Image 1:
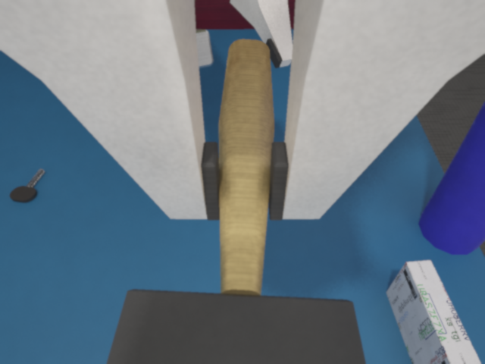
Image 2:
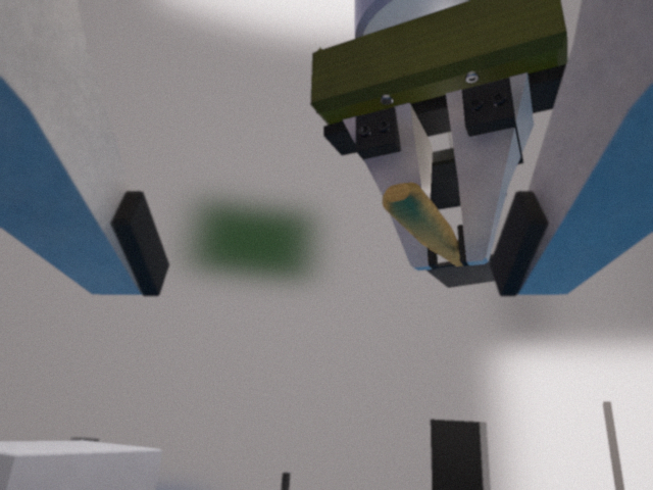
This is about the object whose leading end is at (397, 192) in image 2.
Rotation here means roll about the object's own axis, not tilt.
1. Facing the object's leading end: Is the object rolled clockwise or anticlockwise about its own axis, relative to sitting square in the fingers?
Anticlockwise

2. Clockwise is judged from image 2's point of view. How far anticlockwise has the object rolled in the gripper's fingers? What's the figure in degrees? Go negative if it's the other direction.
3

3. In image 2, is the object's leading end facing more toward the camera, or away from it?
Toward

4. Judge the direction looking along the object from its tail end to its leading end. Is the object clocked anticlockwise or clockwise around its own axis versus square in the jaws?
Clockwise

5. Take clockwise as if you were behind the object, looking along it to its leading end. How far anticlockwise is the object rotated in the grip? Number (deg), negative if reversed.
-3
